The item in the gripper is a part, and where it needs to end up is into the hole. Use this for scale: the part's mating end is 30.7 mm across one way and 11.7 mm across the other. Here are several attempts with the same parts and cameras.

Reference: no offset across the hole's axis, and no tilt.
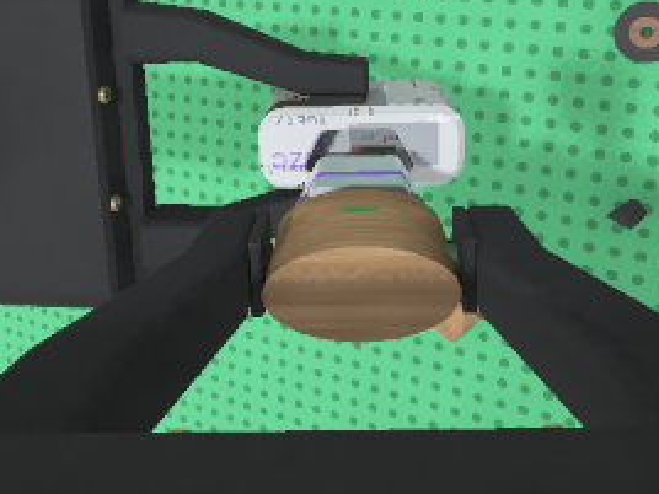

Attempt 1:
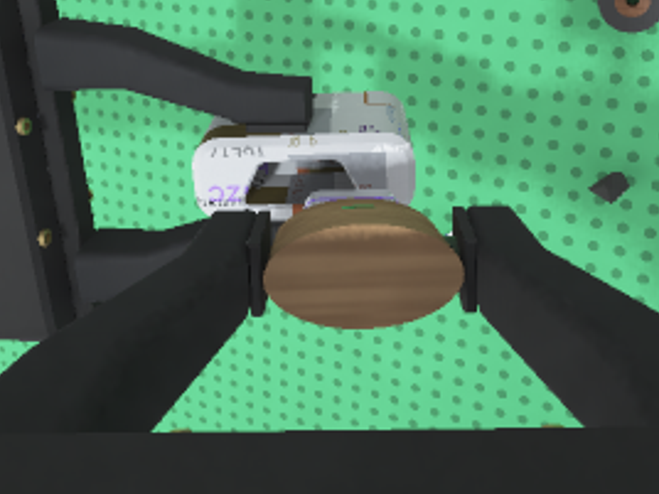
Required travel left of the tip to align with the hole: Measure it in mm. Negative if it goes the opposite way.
13.8
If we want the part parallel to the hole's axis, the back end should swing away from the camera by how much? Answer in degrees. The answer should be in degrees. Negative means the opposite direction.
17.3
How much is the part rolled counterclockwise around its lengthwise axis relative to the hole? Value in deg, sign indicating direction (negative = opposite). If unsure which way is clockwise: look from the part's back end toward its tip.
-0.9
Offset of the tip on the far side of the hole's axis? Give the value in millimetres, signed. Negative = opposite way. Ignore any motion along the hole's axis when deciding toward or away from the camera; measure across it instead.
3.7
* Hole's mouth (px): x=300, y=183
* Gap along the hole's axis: 6.6 mm

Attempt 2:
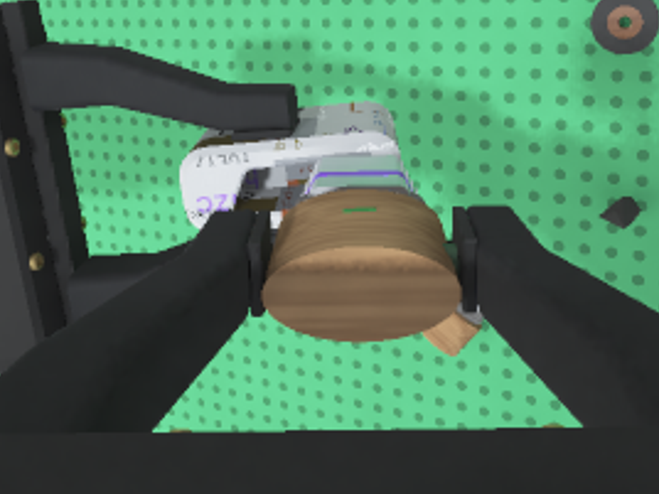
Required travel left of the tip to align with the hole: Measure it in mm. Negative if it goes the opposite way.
18.3
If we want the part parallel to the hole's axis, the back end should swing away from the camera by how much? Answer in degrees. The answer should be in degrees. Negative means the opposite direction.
0.0
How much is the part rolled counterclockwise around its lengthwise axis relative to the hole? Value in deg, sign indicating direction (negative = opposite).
-4.4
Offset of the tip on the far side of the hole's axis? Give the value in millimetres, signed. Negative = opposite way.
-7.3
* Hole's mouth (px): x=288, y=189
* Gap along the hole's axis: 3.6 mm

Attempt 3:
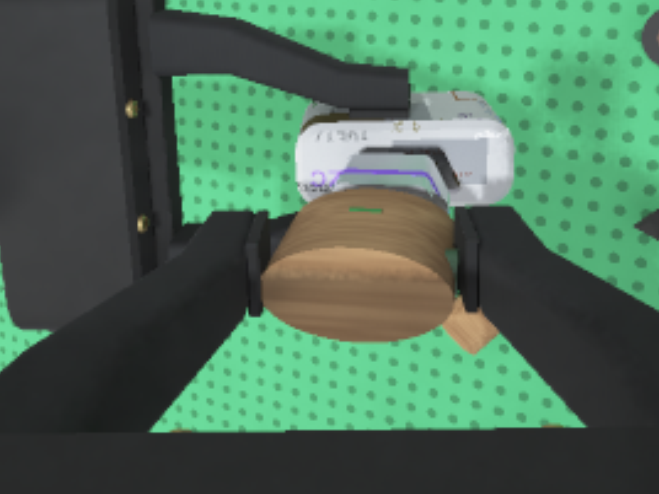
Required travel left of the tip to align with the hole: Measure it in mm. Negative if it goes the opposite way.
-3.2
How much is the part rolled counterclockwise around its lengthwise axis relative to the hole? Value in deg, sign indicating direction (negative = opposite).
0.0
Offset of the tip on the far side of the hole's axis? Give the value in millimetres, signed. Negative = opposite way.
-2.6
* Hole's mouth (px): x=402, y=169
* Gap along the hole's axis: 9.5 mm

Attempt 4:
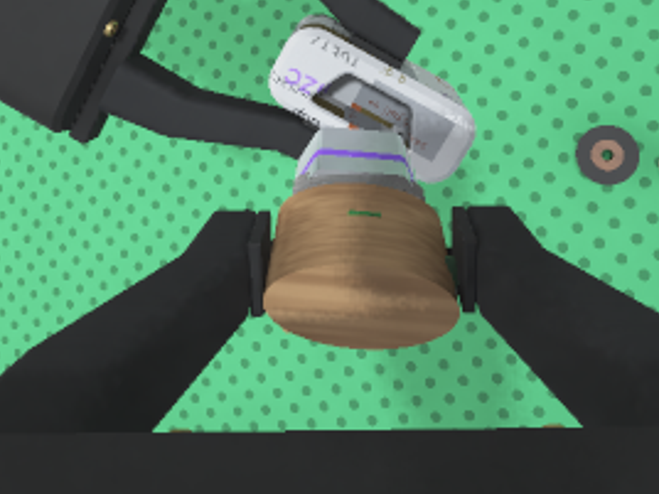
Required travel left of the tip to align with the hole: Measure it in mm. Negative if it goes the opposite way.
-3.2
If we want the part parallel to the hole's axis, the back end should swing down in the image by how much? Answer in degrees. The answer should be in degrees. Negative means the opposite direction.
-9.5
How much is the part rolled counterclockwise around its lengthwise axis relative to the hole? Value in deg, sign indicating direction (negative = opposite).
24.0
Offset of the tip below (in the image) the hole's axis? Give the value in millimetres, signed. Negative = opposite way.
6.1
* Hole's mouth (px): x=369, y=109
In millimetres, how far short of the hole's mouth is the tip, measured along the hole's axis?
Unclear from nearly end-on: roughly 7 to 28 mm. A side view would settle it.

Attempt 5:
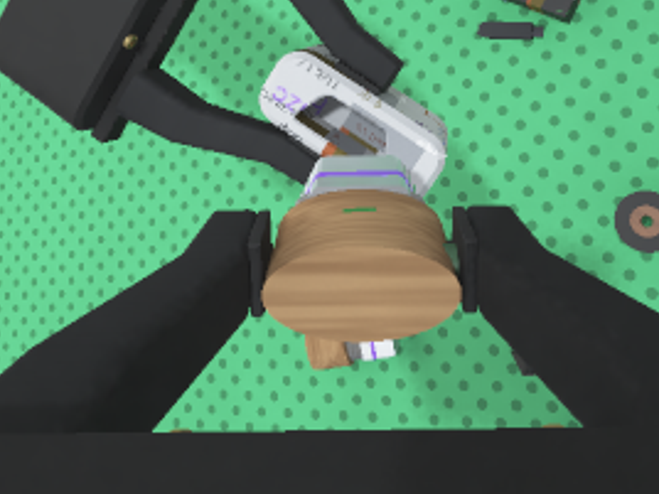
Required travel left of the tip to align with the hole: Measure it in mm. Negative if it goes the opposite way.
8.4
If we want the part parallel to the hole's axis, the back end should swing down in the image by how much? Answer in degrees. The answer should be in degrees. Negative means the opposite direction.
-5.2
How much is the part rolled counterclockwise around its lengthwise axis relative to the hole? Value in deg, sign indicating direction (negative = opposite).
33.4
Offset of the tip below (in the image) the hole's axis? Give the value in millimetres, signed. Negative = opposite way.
6.4
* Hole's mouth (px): x=346, y=130
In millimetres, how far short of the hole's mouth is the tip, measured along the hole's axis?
Unclear from nearly end-on: roughly 20 to 43 mm. A side view would settle it.

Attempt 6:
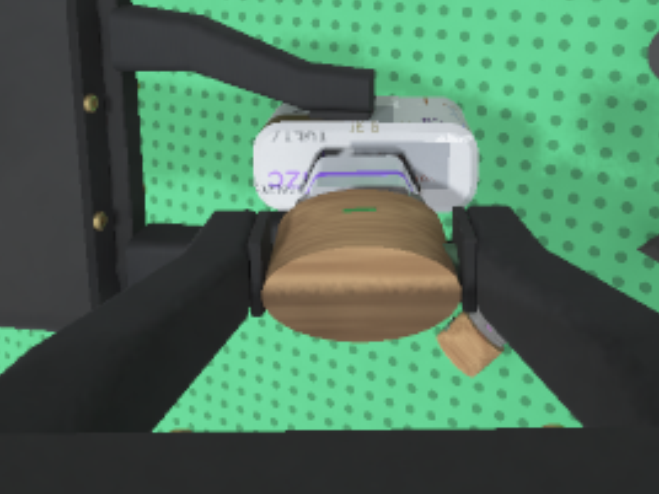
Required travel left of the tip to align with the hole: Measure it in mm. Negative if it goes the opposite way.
-0.5
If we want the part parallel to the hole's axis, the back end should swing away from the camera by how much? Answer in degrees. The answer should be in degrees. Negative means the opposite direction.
-1.3
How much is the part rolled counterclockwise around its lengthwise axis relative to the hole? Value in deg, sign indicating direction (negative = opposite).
0.8
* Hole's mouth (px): x=361, y=172
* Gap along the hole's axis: 3.3 mm

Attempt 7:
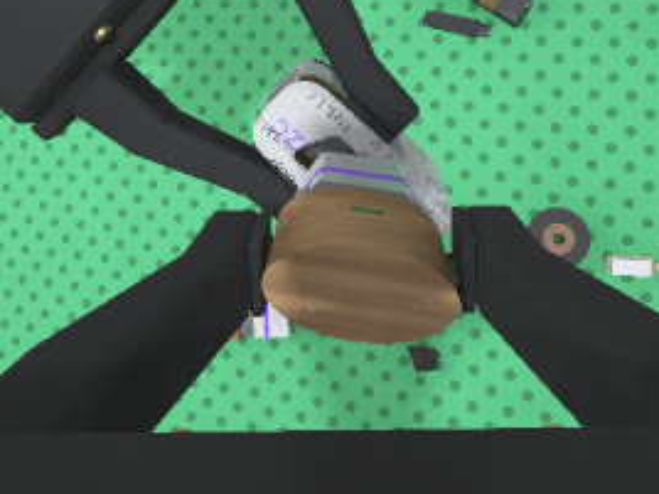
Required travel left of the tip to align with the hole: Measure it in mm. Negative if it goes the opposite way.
2.3
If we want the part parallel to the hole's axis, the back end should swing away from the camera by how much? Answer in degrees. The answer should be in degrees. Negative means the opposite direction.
0.0
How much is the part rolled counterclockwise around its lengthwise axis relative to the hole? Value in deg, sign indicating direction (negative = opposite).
34.3
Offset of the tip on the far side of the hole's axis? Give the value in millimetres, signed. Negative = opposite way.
-2.3
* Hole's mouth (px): x=349, y=178
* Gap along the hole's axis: 4.9 mm
